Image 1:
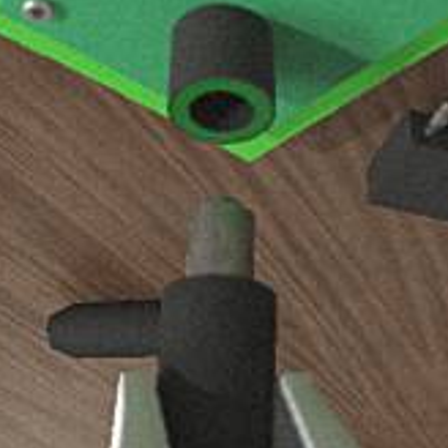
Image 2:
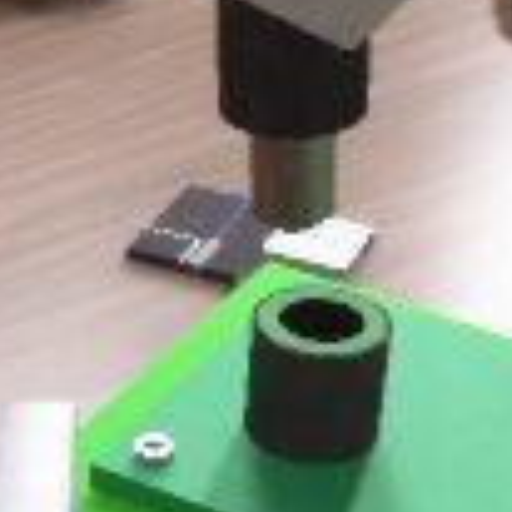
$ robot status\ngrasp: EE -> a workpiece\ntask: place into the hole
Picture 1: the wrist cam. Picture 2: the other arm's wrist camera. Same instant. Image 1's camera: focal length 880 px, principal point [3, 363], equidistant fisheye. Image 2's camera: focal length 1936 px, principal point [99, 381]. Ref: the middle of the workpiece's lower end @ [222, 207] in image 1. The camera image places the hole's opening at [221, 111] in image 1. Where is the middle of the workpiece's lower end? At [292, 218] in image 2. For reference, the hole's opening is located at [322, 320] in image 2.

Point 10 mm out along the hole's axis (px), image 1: [220, 166]
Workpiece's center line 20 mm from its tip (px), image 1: [217, 337]
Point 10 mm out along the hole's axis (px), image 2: [329, 245]
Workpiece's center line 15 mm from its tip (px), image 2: [293, 97]
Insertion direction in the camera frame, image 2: [-0.03, 0.84, 0.54]
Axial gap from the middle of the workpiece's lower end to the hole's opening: 14 mm
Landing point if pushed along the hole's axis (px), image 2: [283, 324]
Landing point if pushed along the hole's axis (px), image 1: [224, 131]
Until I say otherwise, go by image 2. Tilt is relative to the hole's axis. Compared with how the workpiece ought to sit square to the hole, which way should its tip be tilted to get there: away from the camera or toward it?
Toward it
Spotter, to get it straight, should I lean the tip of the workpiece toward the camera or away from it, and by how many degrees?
Toward the camera, 2°
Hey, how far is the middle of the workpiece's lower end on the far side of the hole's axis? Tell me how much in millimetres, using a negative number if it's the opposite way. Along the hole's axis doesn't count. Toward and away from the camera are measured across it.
-2
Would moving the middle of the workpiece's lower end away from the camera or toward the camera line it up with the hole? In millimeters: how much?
2 mm away
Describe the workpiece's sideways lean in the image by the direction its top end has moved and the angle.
Left, 4°
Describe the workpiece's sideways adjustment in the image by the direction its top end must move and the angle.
Right, 4°
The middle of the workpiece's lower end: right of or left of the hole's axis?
Left
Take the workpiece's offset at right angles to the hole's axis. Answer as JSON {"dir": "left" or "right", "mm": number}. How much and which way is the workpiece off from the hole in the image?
{"dir": "left", "mm": 4}
